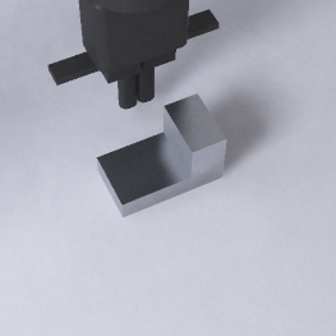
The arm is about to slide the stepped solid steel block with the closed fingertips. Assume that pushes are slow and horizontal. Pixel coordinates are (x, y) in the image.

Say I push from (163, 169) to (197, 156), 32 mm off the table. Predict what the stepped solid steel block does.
It slides, and turns counterclockwise by about 25° (seen from above).
